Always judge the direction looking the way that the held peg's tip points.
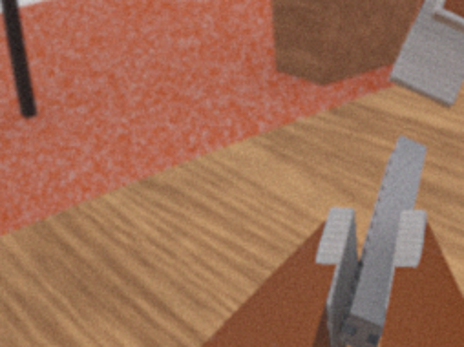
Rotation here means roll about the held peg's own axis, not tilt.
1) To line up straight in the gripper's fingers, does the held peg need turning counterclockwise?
Yes
